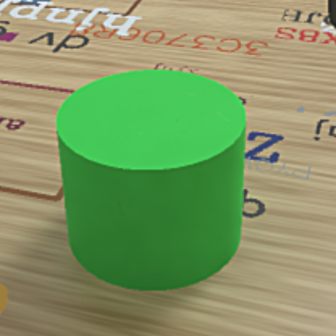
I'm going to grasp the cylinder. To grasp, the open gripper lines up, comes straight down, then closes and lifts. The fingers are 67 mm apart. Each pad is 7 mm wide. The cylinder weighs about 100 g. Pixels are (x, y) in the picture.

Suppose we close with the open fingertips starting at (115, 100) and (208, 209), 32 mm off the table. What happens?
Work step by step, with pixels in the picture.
Way in: clear.
The fingers overlap it by 13 mm from their tips.
Width at the pads: 57 mm
Once gripped, the pads press on it head-on.
Weight: about 100 g
Center of mass: (152, 173), 1 mm horizontally from the middle of where it's gripped
The pads can hold that.
Answer: It's held firmly, and lifts cleanly.
